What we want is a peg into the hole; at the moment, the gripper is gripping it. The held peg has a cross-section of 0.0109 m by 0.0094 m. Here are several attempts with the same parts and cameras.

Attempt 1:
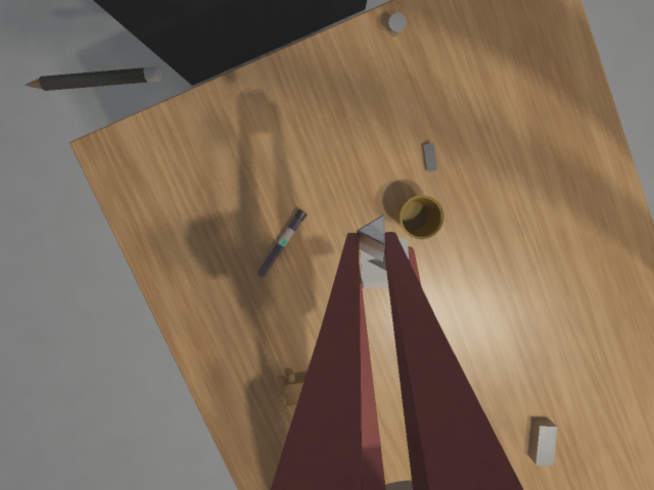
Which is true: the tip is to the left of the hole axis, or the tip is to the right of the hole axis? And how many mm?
5 mm left

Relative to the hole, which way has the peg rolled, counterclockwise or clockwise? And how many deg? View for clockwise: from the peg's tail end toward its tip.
1 degree clockwise

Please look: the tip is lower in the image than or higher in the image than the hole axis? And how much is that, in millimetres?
1 mm higher

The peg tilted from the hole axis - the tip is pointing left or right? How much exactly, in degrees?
1 degree right

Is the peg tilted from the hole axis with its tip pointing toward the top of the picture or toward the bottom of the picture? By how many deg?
0 degrees

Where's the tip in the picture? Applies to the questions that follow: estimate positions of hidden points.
(374, 248)

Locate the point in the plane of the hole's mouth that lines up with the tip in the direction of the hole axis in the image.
(373, 258)

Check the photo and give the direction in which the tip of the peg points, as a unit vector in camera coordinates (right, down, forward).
[0.11, 0.23, 0.97]

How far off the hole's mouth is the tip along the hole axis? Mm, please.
Can't tell exactly from nearly end-on: about 11 to 30 mm. A look from the side would settle it.

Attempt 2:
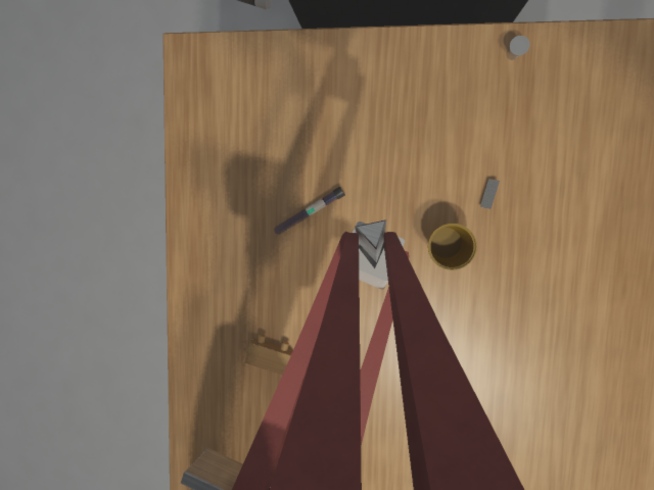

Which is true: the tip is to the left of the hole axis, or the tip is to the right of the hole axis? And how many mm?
0 mm

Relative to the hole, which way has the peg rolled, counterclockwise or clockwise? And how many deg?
5 degrees counterclockwise

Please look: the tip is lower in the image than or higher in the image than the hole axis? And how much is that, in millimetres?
1 mm higher

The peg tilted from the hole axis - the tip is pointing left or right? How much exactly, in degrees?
3 degrees right

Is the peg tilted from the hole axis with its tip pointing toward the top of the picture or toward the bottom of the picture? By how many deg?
3 degrees up

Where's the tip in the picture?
(373, 247)

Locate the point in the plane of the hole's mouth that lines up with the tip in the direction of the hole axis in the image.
(373, 249)

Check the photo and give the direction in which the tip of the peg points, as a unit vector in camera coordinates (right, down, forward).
[0.12, 0.19, 0.97]

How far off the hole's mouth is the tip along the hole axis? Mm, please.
Can't tell exactly from nearly end-on: about 0 to 13 mm. A look from the side would settle it.
